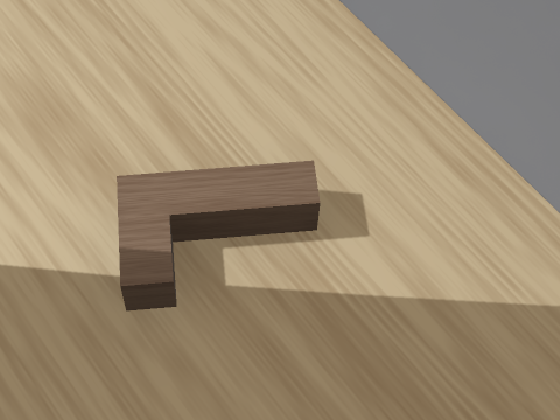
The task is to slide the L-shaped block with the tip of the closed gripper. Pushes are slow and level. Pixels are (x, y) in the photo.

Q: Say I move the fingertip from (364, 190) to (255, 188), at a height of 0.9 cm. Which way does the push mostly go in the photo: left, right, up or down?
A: left

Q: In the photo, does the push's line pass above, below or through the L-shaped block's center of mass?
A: Above it

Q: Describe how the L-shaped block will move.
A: It slides, and turns counterclockwise by about 15° (seen from above).
